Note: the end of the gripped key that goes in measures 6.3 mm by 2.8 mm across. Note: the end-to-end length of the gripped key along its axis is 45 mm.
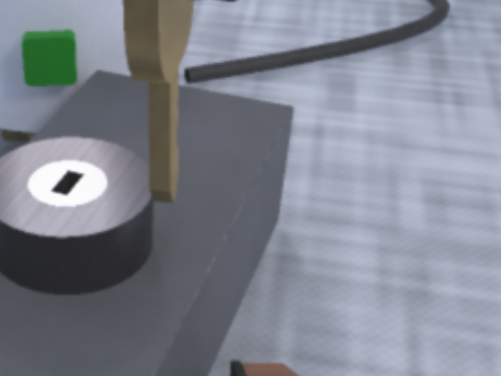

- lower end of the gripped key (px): [164, 199]
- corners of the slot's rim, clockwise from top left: [67, 169], [85, 174], [67, 196], [49, 191]
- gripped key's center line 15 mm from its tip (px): [164, 95]
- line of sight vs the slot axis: 55°
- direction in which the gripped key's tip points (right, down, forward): [0.06, 0.86, 0.50]
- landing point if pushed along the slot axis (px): [162, 247]
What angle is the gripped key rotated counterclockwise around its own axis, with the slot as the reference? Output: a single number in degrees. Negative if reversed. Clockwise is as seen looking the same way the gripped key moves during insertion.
10
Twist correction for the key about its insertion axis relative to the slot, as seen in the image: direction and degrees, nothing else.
clockwise 10°
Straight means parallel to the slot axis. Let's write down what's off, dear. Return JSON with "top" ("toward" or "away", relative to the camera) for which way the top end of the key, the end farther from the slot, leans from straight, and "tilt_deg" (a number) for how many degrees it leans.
{"top": "away", "tilt_deg": 6}
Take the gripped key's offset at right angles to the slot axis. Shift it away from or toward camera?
Away
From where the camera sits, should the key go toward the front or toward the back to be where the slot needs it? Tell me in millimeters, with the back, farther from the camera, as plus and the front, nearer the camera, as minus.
+16.1 mm
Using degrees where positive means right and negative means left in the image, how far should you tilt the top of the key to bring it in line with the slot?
2°
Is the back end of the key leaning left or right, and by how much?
Left, 2°
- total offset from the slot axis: 2.13 cm
